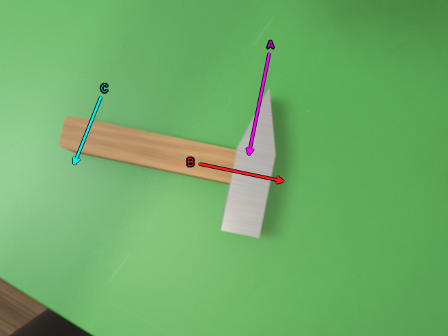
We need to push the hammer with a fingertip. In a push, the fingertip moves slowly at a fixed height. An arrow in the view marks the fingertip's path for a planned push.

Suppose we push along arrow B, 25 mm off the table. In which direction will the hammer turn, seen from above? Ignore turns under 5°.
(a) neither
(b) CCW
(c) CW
a
